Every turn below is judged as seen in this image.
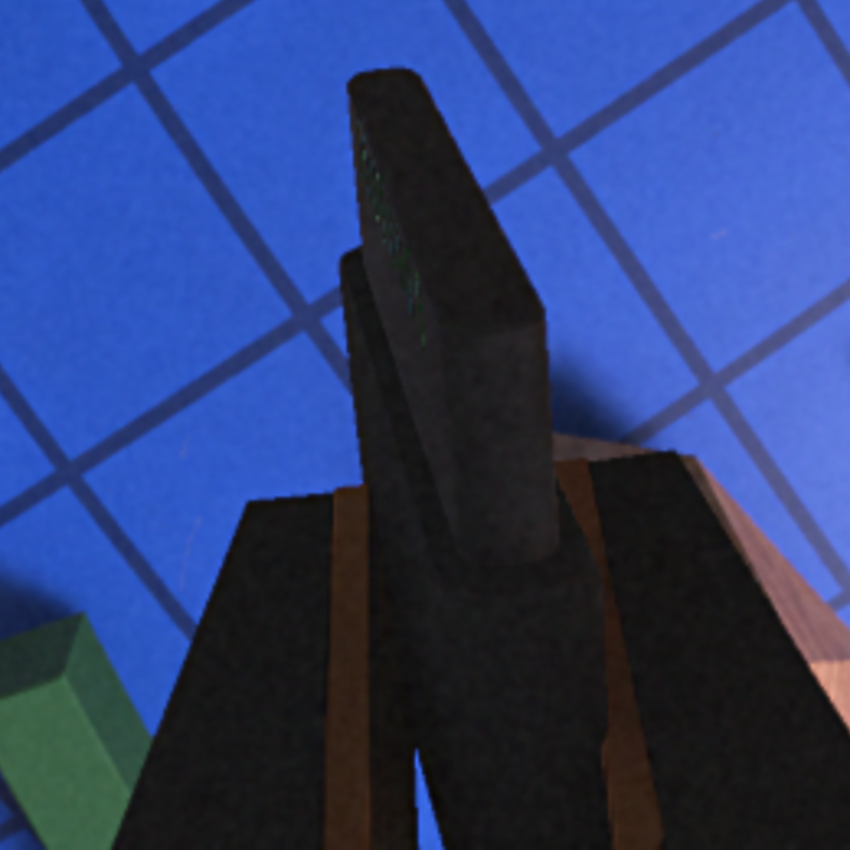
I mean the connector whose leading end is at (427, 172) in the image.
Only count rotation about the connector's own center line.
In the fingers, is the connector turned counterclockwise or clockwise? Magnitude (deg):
counterclockwise, 9°
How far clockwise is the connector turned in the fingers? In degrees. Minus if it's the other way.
-9
